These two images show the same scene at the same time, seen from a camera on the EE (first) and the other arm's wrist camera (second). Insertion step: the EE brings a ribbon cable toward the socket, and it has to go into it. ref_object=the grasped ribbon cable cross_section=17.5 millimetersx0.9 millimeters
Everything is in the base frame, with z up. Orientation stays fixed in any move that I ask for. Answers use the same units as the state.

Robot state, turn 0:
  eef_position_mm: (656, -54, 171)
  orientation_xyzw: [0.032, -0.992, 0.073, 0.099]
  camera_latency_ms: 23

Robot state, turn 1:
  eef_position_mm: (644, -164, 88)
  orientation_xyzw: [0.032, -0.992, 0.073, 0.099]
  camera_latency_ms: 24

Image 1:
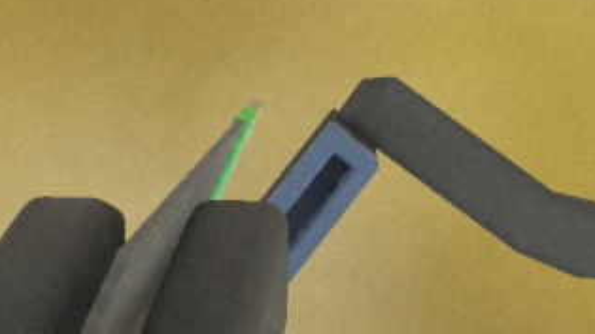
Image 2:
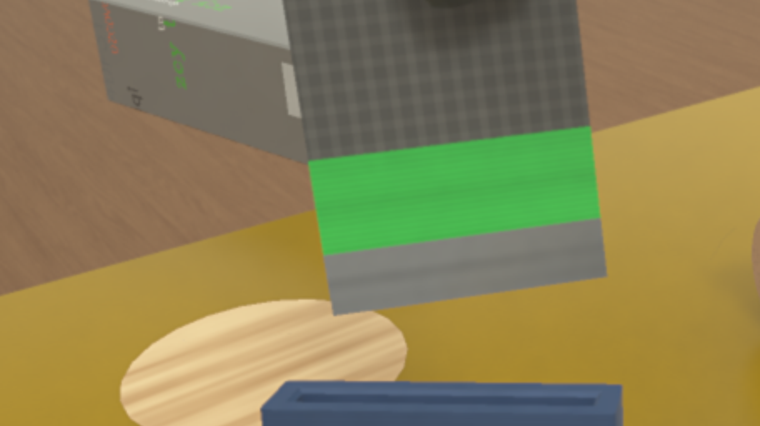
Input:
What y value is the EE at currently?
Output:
-164
